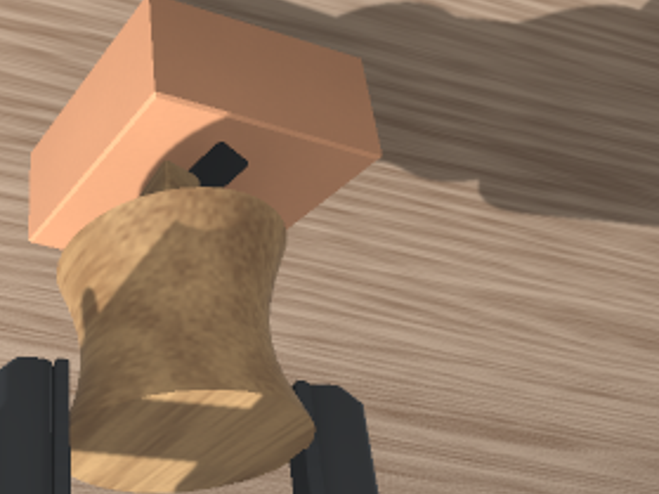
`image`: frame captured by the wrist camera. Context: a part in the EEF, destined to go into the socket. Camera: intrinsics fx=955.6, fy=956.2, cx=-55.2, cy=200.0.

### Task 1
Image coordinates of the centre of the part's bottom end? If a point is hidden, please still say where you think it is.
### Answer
(161, 196)

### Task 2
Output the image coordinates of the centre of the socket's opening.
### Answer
(204, 181)

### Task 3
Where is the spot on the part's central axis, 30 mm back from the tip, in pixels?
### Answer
(174, 401)

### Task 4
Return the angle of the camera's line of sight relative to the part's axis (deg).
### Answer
57°

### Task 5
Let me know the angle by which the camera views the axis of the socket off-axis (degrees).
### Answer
56°

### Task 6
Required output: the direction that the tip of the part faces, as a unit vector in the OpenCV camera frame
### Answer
[0.07, -0.84, 0.54]

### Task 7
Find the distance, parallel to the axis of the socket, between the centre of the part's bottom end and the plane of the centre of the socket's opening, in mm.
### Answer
2 mm

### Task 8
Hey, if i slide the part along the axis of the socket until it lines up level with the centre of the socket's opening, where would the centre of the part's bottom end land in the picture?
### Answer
(161, 184)

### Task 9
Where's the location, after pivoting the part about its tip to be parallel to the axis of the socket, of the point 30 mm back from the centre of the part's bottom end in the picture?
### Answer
(174, 401)

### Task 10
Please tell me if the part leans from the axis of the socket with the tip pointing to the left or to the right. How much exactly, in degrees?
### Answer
0°

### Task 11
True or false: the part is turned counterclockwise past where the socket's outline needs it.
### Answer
True

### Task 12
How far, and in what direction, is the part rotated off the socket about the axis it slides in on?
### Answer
7 degrees counterclockwise
